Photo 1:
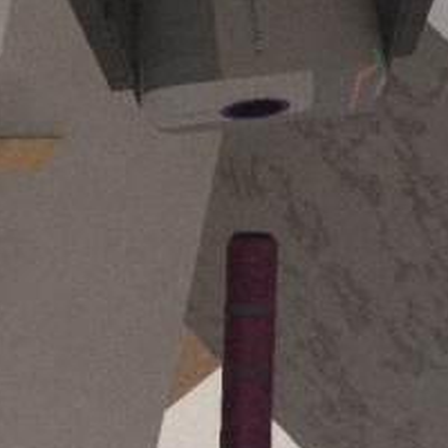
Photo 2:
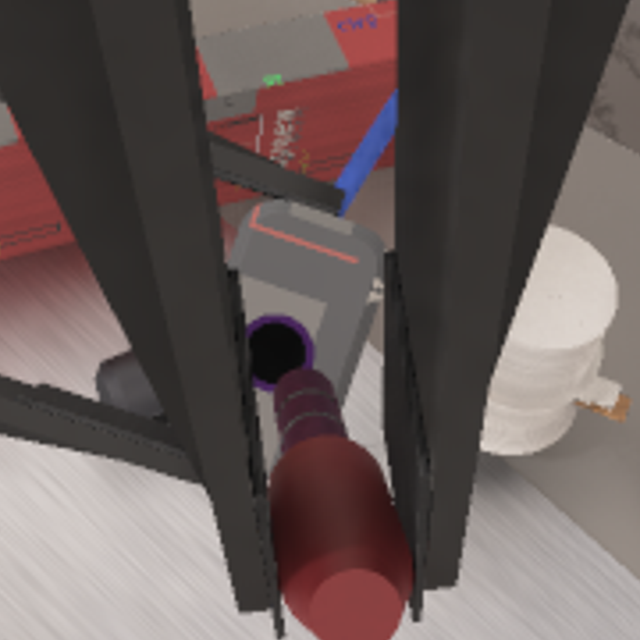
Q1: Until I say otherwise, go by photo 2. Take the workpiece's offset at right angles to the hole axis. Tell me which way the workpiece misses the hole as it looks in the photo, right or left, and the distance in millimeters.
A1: Right, 2.6 millimeters
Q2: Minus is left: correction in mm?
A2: -2.6 mm
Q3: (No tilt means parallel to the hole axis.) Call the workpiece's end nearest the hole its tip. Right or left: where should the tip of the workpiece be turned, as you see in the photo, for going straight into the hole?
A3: right
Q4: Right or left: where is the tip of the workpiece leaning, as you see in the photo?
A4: left
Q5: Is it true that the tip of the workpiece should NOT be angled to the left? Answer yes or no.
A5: yes
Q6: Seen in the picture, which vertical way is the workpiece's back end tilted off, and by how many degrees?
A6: Down, 10°
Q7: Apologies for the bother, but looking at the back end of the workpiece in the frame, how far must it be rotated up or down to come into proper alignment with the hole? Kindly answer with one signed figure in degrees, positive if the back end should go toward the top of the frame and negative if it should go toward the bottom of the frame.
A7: +10°
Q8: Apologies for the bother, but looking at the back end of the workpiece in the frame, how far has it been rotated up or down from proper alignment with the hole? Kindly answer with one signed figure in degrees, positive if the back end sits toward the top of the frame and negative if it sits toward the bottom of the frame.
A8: -10°
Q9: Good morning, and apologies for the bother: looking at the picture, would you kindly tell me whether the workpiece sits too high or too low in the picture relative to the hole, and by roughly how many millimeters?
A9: Too low, by 3.2 mm
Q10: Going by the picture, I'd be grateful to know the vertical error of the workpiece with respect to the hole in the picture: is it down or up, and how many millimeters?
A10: Down, 3.2 mm
